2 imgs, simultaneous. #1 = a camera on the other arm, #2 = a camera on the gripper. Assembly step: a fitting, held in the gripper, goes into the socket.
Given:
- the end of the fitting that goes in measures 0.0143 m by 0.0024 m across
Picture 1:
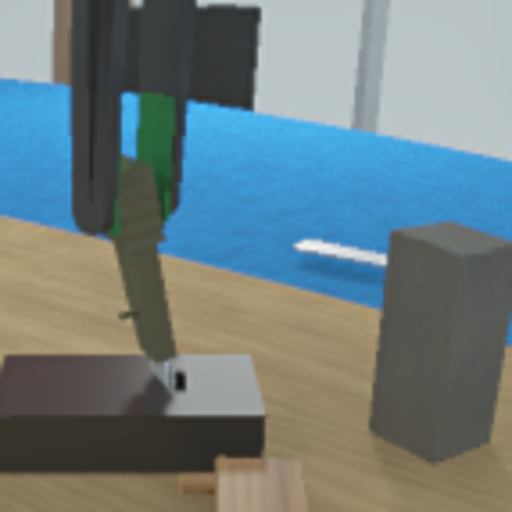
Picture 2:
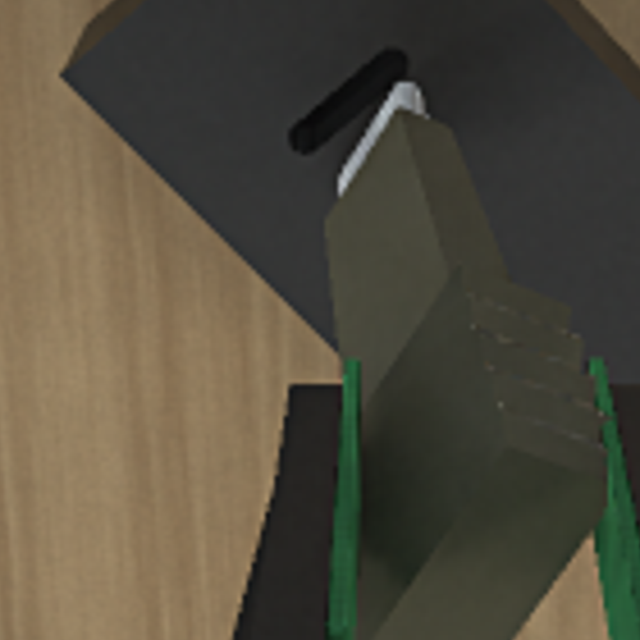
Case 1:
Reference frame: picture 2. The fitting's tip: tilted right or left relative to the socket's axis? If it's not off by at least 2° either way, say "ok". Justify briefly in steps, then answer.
Tip at [377, 135]
50 mm back along its center line: [460, 478]
If it were straight, that would be at [366, 388]
The difference has a component of 100.1 px right
At about 13.19 px/mm, that's 100.1 / 13.19 = 7.6 mm
Its back end leans asin(7.6 / 50) = 9° that way, so its tip points left
Answer: left

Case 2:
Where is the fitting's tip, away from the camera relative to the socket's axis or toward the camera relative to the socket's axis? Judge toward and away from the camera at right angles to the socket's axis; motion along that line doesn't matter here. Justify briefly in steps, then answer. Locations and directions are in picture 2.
Picture 2: tip at [377, 135], socket at [348, 101]
Picture 1: tip at [163, 377], socket at [179, 381]
Let g be the gap along the axis, d the offset away from picture 2's camera, and s the offset to the right in picture 2
s ≈ 3.1 mm
In picture 2 it looks 3.2 mm out along the axis: 0.36 g + 0.93 d - 0.02 s = 3.2
In picture 1 it looks 0.8 mm out along the axis: 0.92 g + 0.27 d - 0.29 s = 0.8
Solving: g = 0.9 mm, d = 3.2 mm
Answer: away

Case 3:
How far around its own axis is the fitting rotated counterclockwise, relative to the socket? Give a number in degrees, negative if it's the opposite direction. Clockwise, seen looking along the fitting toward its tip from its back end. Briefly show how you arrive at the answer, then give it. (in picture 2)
Across its tip, its midline runs from [367, 131] to [386, 139]
Matched to the socket, that would run from [369, 128] to [384, 141]
So it's rolled about 19° counterclockwise
Answer: +19

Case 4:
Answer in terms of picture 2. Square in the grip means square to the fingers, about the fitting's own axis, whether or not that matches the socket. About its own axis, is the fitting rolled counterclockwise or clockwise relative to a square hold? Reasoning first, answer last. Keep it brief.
Across its tip, its midline runs from [367, 131] to [386, 139]
Square in the fingers, that would run from [366, 136] to [388, 134]
So it's rolled about 30° clockwise
Answer: clockwise

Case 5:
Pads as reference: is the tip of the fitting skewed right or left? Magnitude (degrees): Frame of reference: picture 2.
8° left

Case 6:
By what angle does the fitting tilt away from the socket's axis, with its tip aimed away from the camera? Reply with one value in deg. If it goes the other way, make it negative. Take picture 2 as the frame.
-9

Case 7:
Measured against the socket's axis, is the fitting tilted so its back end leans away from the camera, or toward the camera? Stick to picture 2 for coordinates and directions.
away
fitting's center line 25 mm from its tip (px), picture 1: [145, 292]
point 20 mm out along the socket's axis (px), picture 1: [181, 312]
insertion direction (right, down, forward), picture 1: [-0.09, 0.89, 0.46]
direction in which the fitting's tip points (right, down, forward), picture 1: [0.12, 0.87, 0.49]
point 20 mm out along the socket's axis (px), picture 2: [341, 181]
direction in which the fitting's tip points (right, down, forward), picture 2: [-0.14, -0.39, 0.91]
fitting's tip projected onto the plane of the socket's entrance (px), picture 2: [377, 131]
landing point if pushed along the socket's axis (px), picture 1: [163, 381]
